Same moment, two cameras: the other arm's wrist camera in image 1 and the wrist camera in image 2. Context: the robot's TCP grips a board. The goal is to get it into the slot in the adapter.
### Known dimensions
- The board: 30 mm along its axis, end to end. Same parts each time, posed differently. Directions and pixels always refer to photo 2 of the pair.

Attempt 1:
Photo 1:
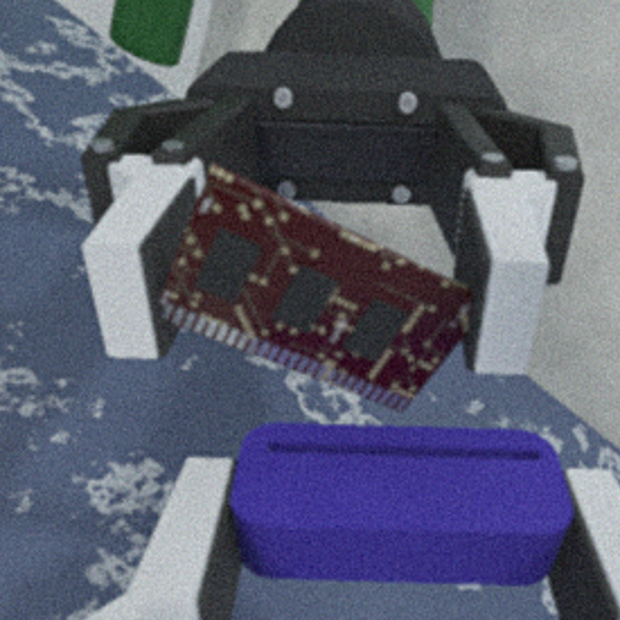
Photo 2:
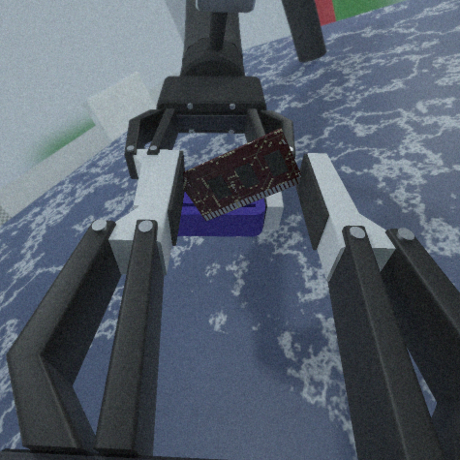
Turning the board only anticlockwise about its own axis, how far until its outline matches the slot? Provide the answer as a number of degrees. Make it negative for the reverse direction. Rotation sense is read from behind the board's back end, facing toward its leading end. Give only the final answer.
-3
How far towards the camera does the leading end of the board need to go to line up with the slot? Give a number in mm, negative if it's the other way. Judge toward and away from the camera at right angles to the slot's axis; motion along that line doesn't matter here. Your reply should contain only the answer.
-8.9
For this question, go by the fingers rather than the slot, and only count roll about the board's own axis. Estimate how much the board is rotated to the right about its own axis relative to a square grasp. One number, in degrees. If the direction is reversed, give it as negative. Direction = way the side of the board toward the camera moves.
4
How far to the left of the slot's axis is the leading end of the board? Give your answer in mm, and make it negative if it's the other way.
-23.5
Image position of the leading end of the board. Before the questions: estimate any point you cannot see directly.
[253, 201]
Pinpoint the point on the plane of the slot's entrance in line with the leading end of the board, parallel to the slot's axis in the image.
[251, 219]

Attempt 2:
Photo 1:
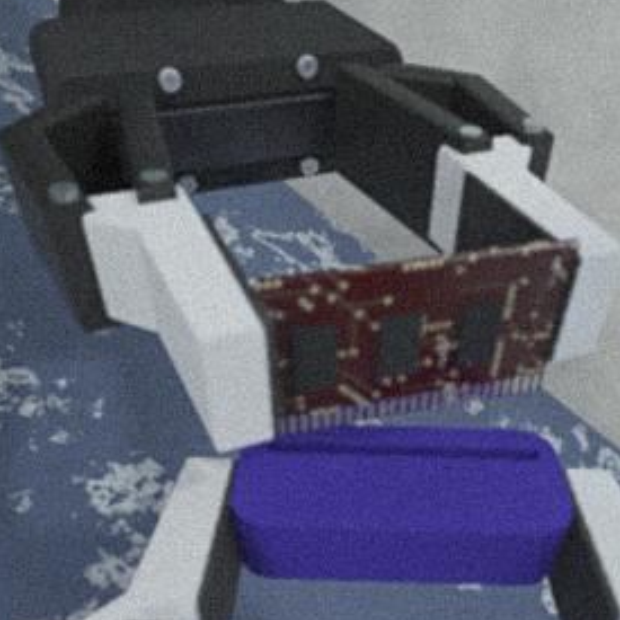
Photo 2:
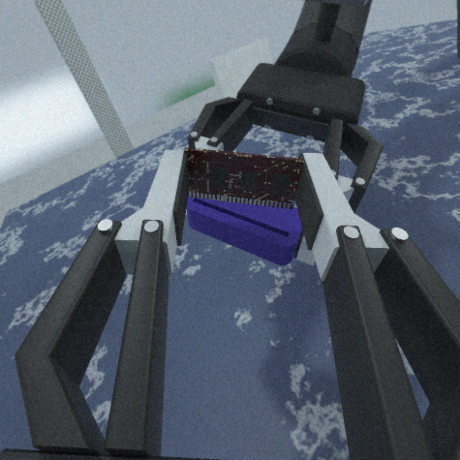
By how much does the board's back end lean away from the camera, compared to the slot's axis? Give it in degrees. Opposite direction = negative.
0
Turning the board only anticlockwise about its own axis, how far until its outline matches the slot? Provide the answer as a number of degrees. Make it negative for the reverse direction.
-17
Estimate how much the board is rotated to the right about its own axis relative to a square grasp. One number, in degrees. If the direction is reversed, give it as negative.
-7
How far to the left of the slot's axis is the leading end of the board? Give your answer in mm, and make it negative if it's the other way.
0.2
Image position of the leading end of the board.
[238, 202]
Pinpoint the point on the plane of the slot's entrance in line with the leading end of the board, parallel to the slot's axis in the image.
[237, 216]
